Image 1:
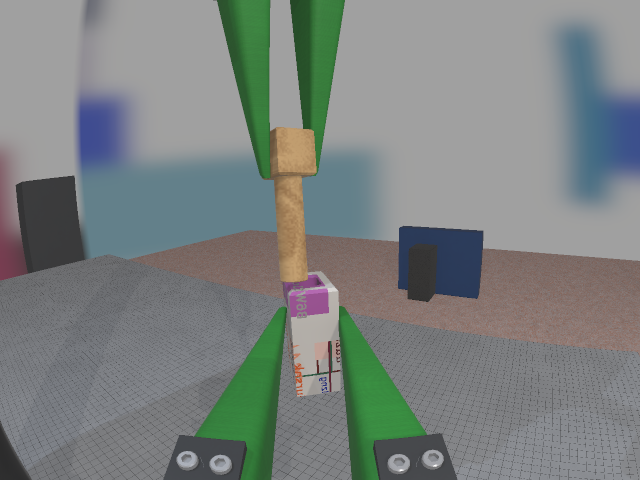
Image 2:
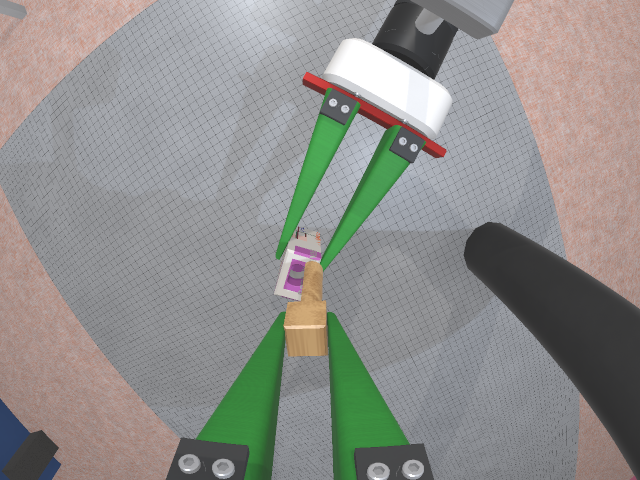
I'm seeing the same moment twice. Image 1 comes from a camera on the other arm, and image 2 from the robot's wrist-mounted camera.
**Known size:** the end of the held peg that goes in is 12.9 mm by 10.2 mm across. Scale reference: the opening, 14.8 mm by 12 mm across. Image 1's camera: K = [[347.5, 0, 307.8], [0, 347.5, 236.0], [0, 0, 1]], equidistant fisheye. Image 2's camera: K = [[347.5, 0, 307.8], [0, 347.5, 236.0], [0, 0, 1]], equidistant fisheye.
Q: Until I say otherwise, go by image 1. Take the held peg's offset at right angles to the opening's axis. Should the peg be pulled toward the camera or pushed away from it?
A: pushed

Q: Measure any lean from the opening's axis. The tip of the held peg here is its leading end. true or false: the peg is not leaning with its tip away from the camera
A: true

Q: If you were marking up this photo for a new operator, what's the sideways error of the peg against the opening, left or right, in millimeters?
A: Left, 6.5 mm
